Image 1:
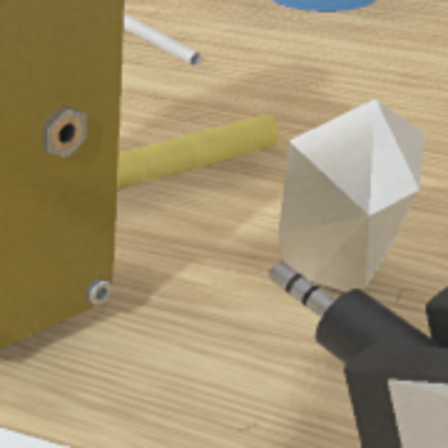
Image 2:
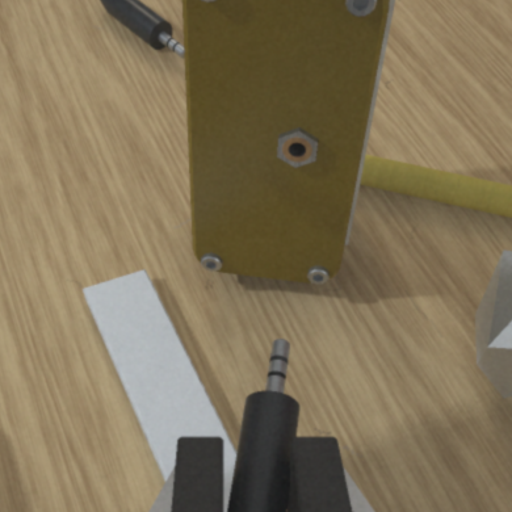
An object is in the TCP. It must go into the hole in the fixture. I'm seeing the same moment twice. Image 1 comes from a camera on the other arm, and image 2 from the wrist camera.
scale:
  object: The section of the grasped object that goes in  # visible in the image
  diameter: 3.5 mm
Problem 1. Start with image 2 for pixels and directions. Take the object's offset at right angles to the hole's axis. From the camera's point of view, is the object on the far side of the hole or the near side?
The far side
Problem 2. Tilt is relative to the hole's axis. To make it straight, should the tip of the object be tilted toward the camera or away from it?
The tip should be tilted 3.5° away from the camera.
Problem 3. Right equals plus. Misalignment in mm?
2.9 mm
